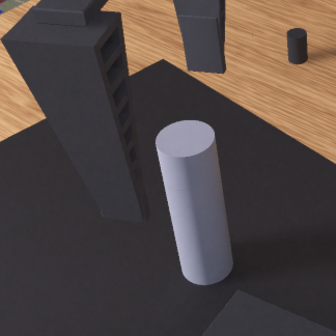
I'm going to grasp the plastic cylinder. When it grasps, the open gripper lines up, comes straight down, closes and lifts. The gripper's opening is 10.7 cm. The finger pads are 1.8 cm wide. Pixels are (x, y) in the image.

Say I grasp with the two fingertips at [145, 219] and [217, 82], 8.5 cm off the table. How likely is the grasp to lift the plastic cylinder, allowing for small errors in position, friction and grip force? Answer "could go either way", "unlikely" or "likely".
likely
